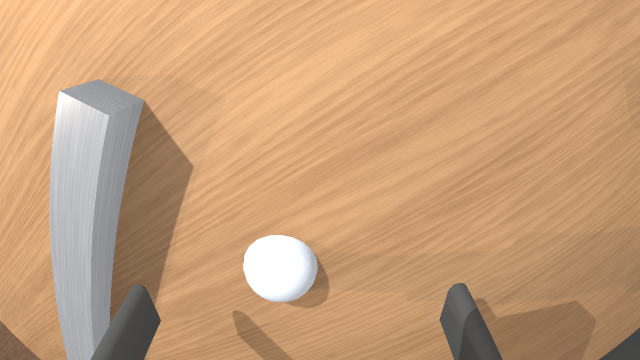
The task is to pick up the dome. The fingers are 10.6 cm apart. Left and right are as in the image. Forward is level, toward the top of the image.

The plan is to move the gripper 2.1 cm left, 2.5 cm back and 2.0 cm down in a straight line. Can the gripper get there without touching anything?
Yes
